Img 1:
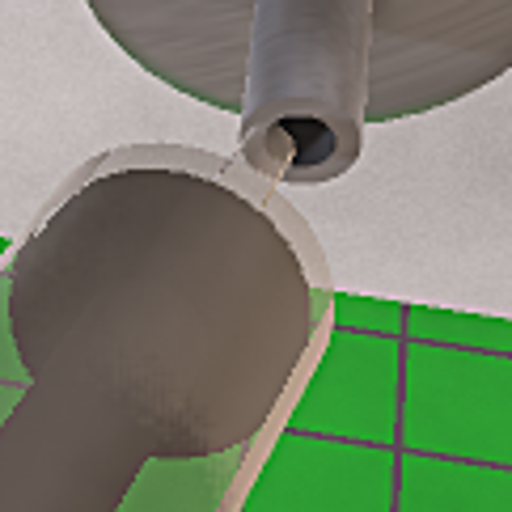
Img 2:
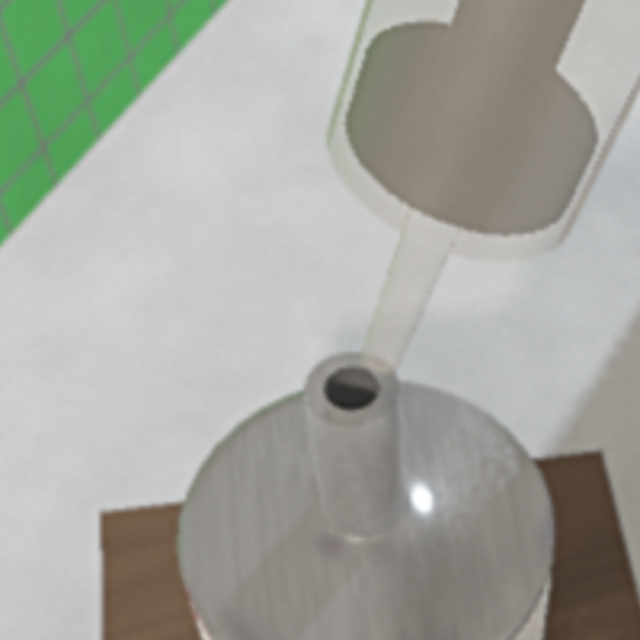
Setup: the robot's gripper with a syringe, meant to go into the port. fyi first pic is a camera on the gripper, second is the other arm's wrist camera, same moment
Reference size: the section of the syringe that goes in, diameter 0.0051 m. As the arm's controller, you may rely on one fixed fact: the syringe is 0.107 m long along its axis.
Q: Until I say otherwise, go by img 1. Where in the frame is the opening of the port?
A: x=300, y=141
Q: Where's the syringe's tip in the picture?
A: x=270, y=145
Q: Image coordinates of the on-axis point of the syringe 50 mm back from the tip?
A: x=51, y=479
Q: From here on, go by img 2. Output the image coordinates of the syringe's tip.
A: x=380, y=357
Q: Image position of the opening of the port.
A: x=351, y=388
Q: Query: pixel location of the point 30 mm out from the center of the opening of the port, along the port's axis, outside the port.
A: x=328, y=163
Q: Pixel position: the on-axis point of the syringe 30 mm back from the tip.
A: x=479, y=108
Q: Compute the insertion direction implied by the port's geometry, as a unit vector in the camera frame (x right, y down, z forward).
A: [0.00, 0.50, 0.86]
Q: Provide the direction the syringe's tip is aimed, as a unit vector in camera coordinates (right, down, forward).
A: [-0.32, 0.58, 0.75]
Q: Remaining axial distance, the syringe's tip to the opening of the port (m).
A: 0.0032 m
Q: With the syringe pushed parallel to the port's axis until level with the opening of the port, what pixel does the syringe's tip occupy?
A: x=381, y=378
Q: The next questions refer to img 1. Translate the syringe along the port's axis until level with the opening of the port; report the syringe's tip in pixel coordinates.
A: x=273, y=118
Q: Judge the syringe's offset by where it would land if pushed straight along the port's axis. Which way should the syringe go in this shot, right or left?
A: It should go right.
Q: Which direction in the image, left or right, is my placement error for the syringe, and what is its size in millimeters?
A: Left, 2.4 mm
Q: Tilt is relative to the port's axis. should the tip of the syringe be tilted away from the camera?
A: no
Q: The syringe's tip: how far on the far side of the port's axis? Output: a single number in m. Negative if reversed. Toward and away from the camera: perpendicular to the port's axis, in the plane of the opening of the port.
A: -0.0024
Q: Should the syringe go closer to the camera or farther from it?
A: Farther
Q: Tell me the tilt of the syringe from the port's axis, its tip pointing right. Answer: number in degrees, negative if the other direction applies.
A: 14
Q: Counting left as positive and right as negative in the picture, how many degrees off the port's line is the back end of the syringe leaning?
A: 14°
